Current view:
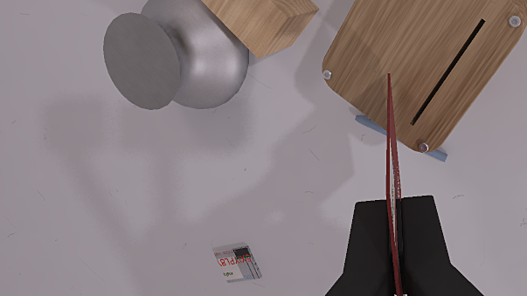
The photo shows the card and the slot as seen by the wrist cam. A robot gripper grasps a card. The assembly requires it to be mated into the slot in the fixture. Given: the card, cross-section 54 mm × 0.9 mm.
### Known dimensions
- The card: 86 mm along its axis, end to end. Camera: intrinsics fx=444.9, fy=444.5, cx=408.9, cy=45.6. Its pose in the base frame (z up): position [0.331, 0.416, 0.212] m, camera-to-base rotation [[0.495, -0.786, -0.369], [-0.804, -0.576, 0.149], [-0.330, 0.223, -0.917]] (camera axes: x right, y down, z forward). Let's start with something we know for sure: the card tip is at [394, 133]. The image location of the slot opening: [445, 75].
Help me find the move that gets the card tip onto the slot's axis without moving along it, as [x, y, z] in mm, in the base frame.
[34.3, -3.6, 0.0]

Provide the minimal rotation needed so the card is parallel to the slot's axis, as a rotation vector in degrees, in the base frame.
[-19, -11, 0]

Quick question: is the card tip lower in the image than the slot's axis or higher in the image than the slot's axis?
Lower

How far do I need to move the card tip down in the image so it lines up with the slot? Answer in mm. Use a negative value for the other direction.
-27.3

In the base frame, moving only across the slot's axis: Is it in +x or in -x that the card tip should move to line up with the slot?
+x

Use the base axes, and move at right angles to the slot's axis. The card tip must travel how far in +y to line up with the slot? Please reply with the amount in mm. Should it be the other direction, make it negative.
-3.6

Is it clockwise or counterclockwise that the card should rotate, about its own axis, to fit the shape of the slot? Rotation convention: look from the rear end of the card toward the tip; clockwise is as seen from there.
Clockwise

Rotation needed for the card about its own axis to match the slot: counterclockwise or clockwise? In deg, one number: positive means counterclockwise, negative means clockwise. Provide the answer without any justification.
-36

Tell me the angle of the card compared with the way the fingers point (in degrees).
12°

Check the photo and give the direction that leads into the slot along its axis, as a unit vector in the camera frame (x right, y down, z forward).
[0.33, -0.22, 0.92]

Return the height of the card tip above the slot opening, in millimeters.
2.5 mm

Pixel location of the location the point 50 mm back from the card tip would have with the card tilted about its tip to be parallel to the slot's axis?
[338, 196]

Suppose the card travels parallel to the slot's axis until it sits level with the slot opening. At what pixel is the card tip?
[396, 131]
